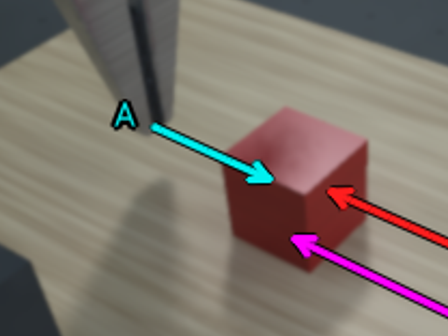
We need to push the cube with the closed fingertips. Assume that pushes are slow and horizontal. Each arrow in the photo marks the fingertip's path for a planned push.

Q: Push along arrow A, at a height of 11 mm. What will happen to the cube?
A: It slides along with almost no turn.
